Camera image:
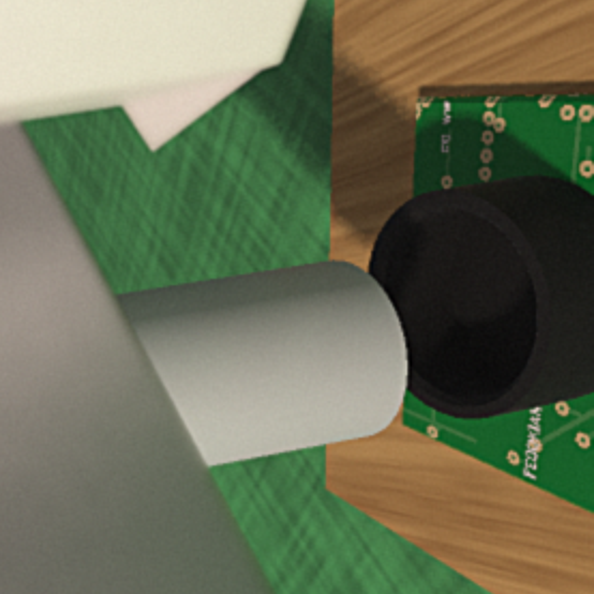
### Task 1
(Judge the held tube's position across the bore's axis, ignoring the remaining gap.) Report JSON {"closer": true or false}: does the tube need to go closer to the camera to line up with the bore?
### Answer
{"closer": true}
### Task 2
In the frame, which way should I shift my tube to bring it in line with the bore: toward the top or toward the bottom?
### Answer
top
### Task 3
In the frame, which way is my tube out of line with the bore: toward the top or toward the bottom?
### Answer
bottom
